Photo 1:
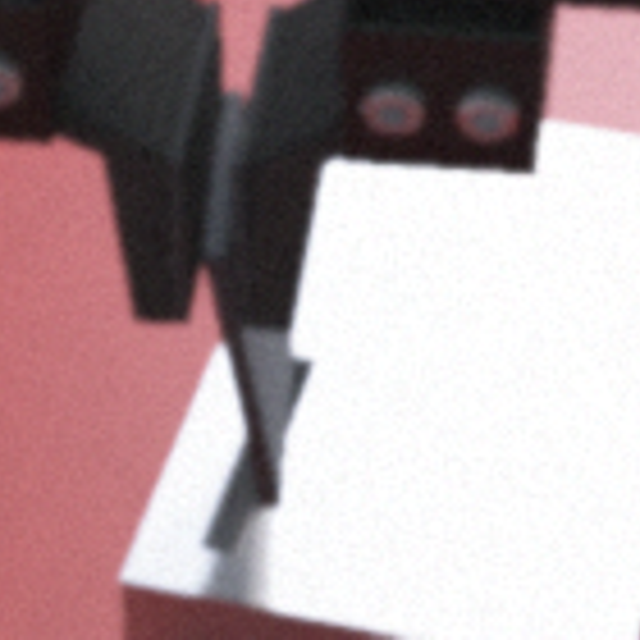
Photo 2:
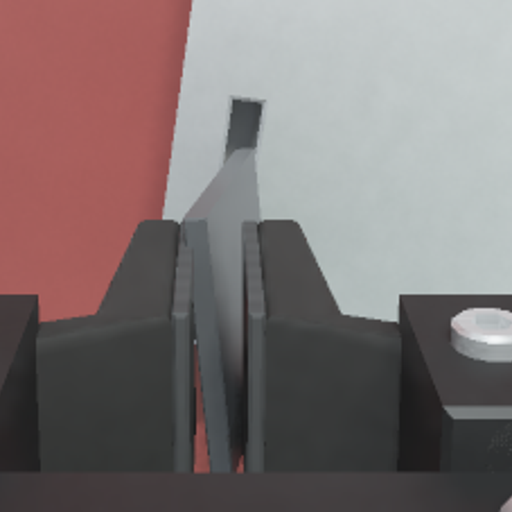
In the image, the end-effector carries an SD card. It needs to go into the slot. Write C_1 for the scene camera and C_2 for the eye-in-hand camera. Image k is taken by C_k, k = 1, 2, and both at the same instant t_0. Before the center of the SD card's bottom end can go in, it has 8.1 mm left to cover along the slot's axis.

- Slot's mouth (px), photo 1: (260, 450)
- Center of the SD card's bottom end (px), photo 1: (279, 419)
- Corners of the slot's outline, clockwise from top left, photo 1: (279, 354), (313, 360), (239, 552), (202, 545)
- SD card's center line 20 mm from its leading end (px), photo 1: (244, 266)
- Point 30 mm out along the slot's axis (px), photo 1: (256, 233)
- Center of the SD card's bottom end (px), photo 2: (255, 251)
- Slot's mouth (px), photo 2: (232, 204)
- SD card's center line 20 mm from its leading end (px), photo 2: (229, 307)
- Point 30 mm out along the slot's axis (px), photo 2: (238, 293)
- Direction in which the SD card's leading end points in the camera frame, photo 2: [0.16, -0.15, 0.98]
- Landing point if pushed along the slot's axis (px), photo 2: (252, 229)
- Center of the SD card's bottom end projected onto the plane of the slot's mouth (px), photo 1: (279, 476)

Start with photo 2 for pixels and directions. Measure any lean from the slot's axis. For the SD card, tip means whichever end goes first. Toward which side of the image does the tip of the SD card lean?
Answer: Right

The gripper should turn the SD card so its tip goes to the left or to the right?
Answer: So the tip goes to the left.

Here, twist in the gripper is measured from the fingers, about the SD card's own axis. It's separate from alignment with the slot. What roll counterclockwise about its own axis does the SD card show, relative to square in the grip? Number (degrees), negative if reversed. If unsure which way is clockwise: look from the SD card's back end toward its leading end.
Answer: 6

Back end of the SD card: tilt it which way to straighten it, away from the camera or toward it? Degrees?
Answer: Away from the camera, 3°

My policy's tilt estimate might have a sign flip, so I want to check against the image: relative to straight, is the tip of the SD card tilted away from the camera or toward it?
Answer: The tip is tilted away from the camera.

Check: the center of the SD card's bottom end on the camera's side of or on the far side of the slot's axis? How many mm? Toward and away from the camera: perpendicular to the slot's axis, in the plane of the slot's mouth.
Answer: 3 mm to the far side

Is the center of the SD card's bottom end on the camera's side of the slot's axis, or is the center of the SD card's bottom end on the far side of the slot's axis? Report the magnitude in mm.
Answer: 3 mm to the far side

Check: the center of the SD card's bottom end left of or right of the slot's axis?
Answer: Right

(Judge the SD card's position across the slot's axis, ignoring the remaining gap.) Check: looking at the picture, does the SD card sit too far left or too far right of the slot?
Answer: Too far right

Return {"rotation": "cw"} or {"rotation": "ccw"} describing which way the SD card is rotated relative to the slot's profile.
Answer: {"rotation": "ccw"}

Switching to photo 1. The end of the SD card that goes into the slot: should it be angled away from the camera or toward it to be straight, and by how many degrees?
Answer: Away from the camera, 4°

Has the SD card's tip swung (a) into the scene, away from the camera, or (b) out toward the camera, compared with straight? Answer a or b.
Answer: b
